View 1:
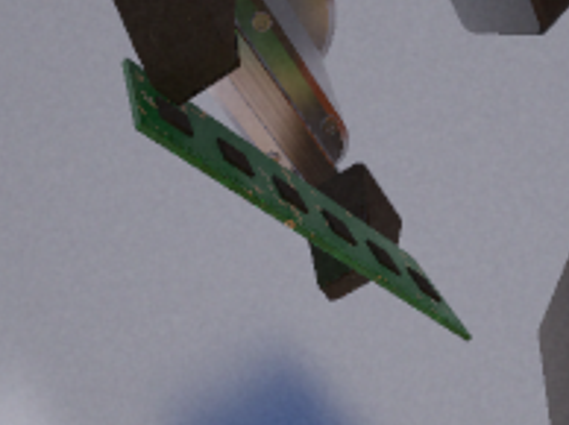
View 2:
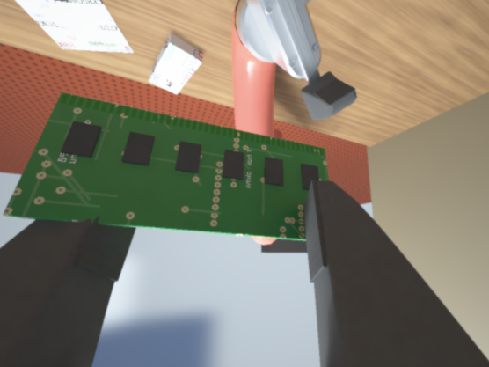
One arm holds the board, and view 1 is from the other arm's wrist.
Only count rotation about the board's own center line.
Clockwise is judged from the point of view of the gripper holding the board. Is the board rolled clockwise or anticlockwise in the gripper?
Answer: Clockwise
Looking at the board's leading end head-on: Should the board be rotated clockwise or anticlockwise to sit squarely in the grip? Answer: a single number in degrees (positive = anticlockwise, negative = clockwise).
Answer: -17
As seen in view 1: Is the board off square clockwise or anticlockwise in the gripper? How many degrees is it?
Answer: Anticlockwise, 17°
